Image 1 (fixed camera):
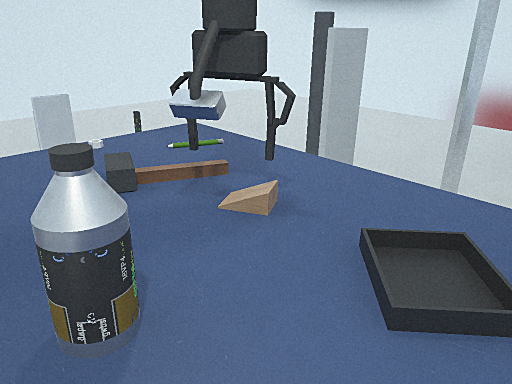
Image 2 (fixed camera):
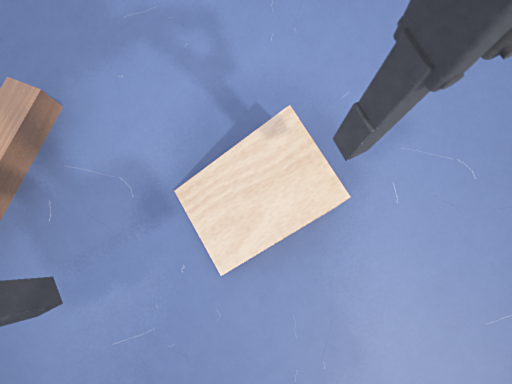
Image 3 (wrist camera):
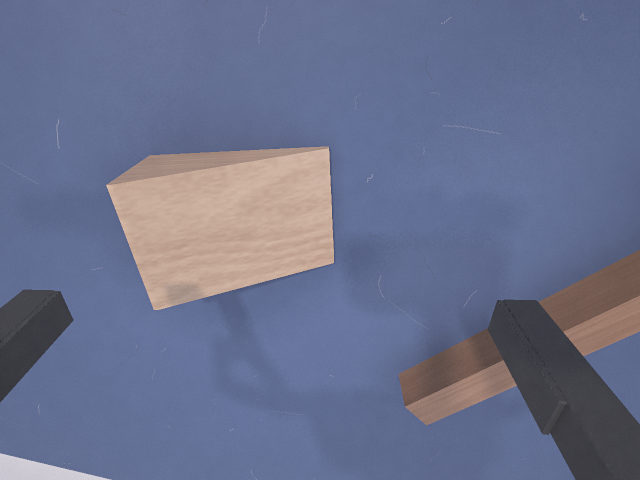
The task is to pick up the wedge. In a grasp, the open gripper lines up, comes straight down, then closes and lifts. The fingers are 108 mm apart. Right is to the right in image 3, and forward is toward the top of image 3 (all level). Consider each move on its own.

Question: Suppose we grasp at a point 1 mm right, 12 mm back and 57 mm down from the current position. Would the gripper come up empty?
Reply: Yes.

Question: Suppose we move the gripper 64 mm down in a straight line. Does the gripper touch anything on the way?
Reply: Yes

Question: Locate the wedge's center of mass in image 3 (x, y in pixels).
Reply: (218, 223)
